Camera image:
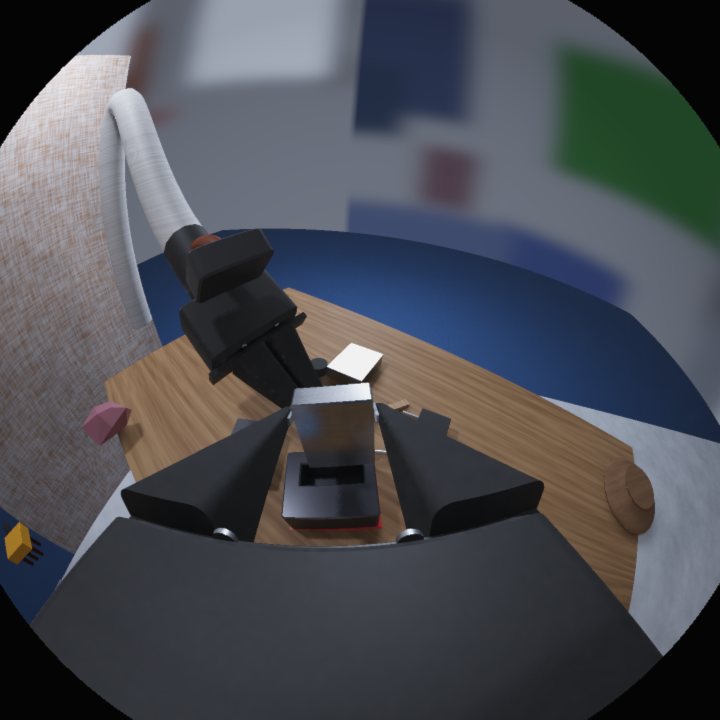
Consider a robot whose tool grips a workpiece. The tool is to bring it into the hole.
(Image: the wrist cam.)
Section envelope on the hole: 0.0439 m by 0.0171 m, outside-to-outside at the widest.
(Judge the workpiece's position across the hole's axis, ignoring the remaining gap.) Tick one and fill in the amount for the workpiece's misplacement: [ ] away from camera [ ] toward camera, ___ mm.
Away from camera, 4 mm
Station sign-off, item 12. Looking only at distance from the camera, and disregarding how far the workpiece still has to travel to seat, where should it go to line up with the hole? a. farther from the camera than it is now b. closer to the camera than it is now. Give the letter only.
b
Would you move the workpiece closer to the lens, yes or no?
Yes
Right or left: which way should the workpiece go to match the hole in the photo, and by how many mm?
Left, 9 mm
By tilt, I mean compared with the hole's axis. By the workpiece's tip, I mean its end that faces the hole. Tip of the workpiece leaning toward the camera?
Yes
